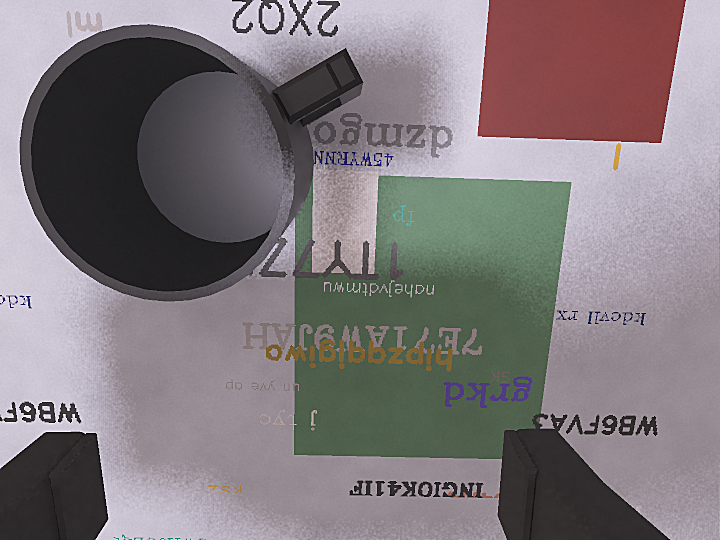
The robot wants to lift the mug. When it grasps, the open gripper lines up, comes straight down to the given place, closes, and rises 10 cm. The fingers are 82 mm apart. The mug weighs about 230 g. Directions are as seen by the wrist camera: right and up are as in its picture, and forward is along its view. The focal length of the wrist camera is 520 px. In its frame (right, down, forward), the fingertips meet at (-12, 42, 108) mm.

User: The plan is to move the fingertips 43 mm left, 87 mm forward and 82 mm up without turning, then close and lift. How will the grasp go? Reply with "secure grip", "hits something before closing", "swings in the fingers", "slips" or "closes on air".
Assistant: hits something before closing

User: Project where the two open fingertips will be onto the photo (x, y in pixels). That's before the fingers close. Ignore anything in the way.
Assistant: (103, 165) and (323, 165)

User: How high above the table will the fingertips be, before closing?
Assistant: 55 mm

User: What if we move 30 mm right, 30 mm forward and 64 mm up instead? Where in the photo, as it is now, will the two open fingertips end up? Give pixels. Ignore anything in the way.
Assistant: (272, 189) and (580, 189)
